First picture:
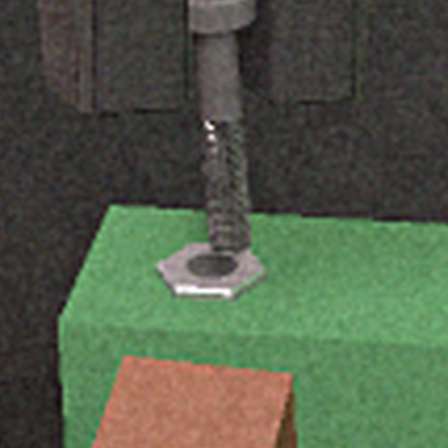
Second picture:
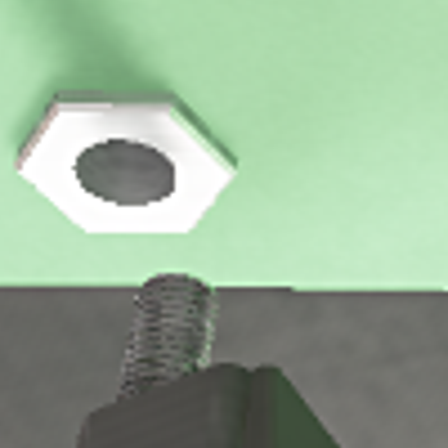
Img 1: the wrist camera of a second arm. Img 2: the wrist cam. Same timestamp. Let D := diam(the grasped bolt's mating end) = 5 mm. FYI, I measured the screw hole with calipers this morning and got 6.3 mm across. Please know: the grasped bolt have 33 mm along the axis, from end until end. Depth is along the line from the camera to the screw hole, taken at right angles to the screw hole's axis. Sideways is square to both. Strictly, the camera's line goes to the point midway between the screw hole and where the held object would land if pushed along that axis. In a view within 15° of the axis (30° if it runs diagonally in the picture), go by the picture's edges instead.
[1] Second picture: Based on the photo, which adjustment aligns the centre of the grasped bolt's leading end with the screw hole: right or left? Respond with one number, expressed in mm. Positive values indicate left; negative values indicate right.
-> 4
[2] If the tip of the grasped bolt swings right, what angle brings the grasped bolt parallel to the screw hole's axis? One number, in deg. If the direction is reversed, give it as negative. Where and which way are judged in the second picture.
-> -3
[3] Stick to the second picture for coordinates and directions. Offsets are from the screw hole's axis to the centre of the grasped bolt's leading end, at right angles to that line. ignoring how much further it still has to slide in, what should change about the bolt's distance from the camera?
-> make it closer
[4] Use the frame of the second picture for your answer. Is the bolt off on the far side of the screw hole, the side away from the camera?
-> Yes
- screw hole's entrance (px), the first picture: (211, 265)
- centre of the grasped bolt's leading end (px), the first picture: (230, 246)
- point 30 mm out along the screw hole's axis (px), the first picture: (206, 36)
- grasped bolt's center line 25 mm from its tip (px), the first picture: (216, 49)
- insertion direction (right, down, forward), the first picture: [-0.04, 0.89, 0.45]
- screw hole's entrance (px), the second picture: (125, 173)
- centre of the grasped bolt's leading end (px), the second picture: (179, 295)
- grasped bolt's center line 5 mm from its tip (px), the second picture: (167, 356)
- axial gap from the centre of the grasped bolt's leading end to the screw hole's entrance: 6 mm
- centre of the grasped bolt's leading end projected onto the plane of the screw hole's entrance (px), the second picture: (187, 229)
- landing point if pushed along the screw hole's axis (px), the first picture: (231, 288)
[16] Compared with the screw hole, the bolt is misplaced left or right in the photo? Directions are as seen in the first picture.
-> Right
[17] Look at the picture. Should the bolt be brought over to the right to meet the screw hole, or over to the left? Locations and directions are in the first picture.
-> left
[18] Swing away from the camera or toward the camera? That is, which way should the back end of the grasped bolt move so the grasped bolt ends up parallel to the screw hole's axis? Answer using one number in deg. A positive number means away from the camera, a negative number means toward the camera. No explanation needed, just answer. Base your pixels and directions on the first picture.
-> -1
